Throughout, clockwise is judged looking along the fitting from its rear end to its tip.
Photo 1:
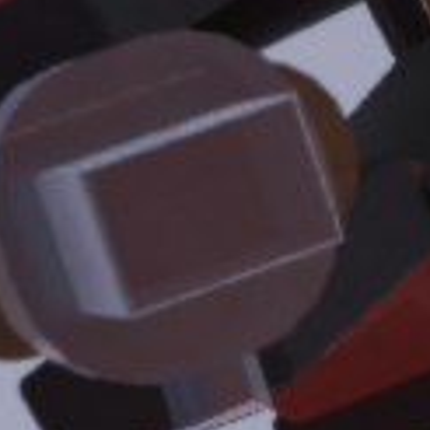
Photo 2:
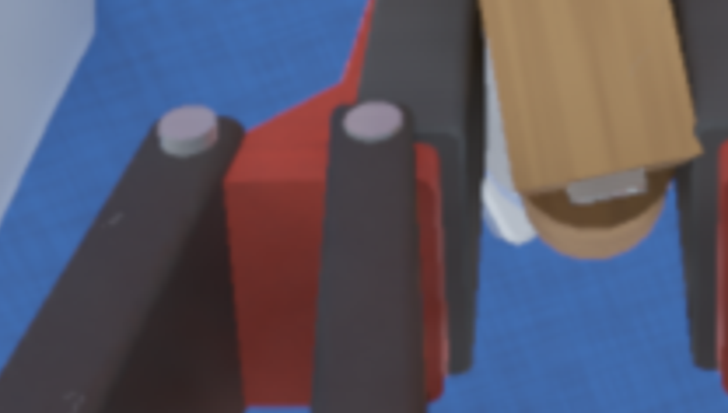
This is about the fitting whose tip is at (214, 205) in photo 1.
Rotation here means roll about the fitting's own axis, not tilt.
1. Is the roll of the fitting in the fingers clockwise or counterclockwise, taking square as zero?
Counterclockwise

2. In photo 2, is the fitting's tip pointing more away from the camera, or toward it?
Away
